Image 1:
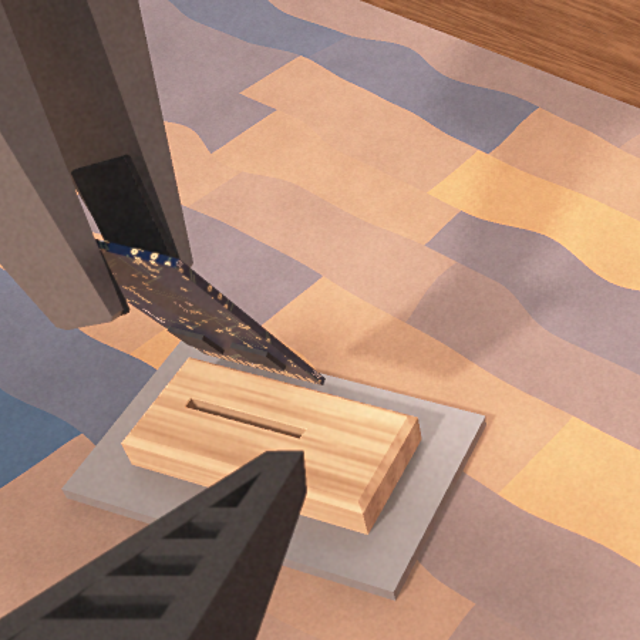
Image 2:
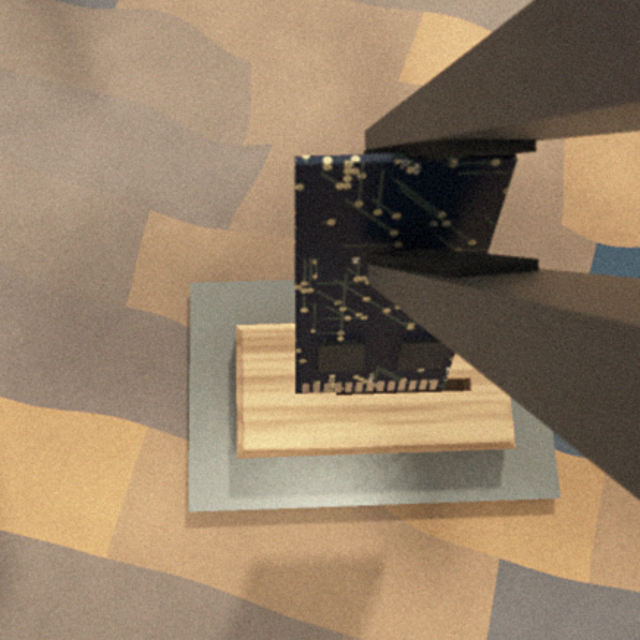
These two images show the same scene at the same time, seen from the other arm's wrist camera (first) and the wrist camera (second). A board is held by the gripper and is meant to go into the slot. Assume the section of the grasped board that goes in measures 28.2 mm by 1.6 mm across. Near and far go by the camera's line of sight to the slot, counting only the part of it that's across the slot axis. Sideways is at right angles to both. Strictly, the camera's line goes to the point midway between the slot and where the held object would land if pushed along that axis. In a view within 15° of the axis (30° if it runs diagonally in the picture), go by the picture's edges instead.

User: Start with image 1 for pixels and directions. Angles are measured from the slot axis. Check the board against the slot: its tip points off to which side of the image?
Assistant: Right
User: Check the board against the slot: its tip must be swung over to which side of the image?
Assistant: Left
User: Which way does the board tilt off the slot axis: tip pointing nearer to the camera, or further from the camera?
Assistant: Further
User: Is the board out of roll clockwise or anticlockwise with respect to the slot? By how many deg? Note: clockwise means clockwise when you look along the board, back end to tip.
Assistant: 0°
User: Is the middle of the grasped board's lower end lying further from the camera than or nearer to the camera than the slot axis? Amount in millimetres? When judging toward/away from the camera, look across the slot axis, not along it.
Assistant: Nearer, 6 mm
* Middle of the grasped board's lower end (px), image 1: [264, 366]
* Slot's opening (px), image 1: [244, 417]
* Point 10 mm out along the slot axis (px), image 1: [233, 386]
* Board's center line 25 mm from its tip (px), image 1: [208, 324]
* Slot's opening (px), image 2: [403, 386]
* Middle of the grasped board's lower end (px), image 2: [369, 388]
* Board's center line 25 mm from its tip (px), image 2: [380, 315]
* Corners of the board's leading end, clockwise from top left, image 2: [294, 386], [442, 382], [443, 389], [295, 394]
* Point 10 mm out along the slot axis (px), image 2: [411, 385]
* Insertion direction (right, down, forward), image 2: [-0.02, 0.27, 0.96]
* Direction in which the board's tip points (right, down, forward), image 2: [0.00, 0.68, 0.74]
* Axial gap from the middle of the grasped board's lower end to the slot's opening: 19 mm
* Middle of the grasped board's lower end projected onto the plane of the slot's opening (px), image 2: [358, 389]
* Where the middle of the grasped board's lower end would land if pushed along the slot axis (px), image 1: [283, 426]
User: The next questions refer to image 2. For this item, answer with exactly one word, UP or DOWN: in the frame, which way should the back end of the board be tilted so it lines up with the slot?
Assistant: DOWN
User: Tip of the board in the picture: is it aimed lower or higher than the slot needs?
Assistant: lower
